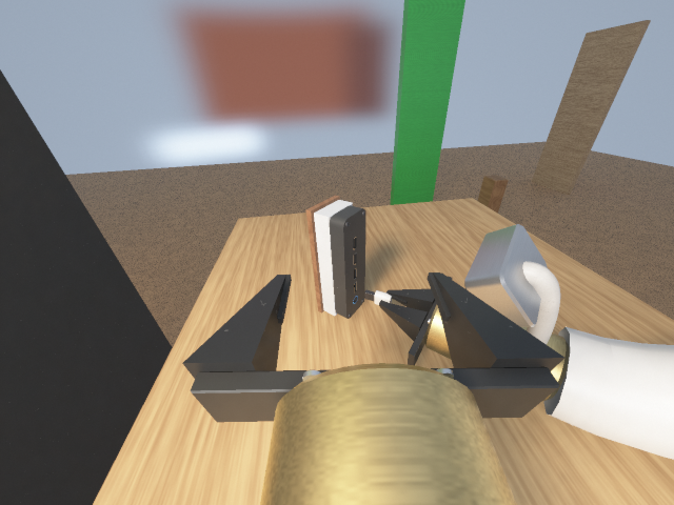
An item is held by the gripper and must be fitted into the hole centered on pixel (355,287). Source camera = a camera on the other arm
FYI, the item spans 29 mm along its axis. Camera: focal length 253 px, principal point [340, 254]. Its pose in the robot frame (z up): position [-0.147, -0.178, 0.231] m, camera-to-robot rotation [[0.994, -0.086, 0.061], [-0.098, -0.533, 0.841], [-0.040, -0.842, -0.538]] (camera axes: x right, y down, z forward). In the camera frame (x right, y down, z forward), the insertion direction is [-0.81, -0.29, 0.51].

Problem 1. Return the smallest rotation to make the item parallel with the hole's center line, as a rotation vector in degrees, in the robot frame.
[0, 0, -10]
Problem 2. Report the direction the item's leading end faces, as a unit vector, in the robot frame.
[-0.86, 0.52, 0.00]
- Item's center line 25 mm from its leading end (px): [386, 300]
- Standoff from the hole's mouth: 11.4 mm
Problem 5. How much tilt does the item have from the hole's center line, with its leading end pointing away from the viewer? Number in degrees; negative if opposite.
-7
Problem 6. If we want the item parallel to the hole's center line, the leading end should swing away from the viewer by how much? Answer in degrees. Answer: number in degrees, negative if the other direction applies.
7
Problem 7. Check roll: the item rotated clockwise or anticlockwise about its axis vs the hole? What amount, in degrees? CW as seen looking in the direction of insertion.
Hard to tell from this view: somewhere between 3 degrees anticlockwise and 50 degrees anticlockwise. I'd look again from closer, or from another side.
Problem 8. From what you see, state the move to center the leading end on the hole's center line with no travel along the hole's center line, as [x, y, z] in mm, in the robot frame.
[-2.5, -2.8, 8.0]
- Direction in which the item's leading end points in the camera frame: [-0.90, -0.21, 0.38]
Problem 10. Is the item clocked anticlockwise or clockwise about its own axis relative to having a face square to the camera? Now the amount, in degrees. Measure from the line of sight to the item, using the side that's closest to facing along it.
Hard to tell from this view: probably between 75 degrees clockwise and 28 degrees clockwise. A closer look or another angle would help.
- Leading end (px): [365, 294]
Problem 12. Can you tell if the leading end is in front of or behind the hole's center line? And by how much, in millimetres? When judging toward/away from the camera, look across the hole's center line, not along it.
Unclear from this view: probably between 6.0 mm behind and 19.0 mm behind. I'd look again from closer, or from another side.
